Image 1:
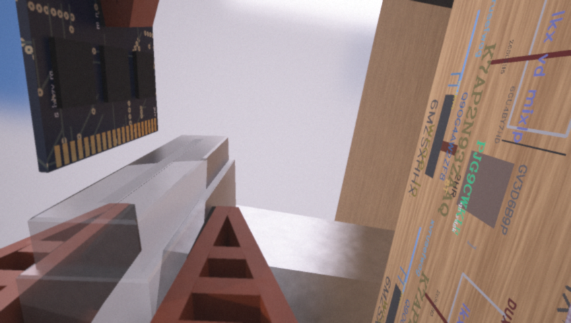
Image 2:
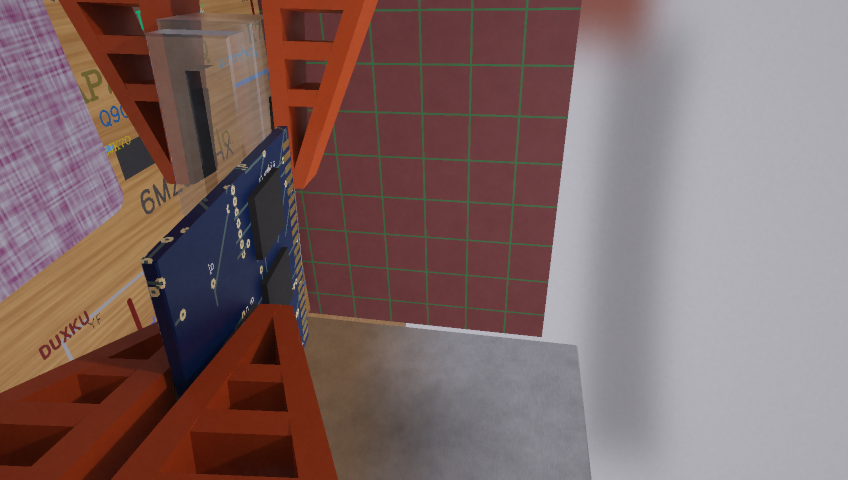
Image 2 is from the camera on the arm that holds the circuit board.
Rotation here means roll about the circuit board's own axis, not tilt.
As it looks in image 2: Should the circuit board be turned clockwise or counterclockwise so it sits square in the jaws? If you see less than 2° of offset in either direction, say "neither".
neither

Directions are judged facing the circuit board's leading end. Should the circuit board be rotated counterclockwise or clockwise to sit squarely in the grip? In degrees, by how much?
0°

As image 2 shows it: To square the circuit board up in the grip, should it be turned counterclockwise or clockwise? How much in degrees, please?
0°
